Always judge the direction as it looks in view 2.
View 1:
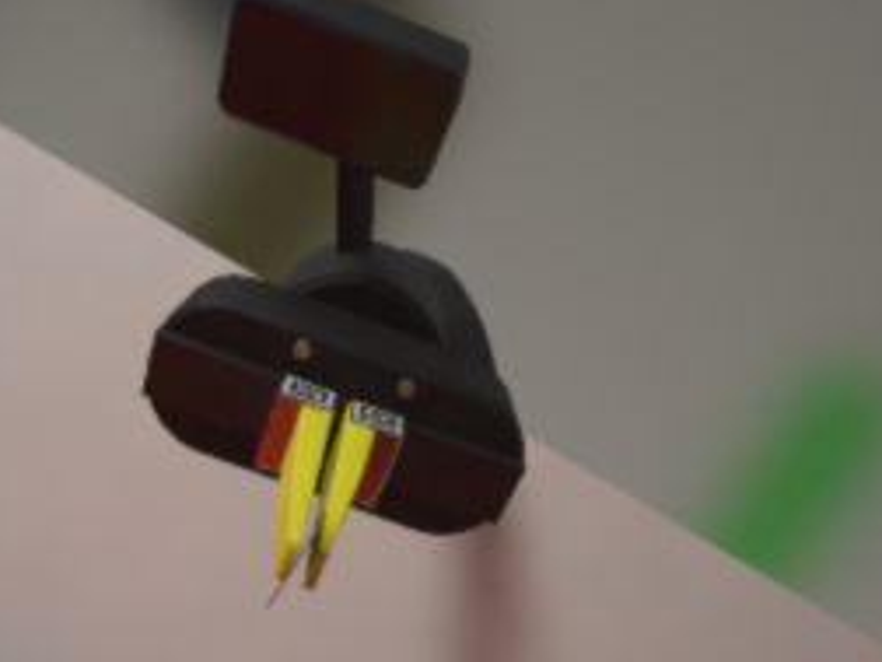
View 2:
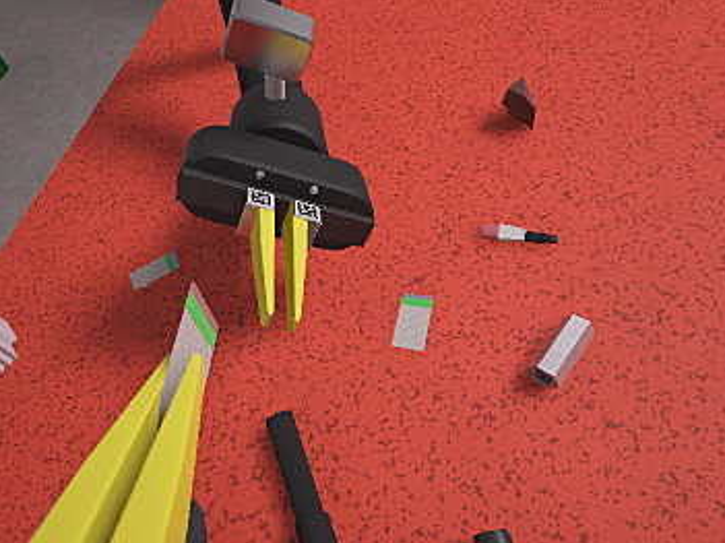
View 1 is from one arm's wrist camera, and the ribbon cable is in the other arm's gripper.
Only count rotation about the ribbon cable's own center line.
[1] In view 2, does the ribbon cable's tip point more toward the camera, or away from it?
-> Away

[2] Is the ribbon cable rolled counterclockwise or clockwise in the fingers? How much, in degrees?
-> Counterclockwise, 13.2 deg
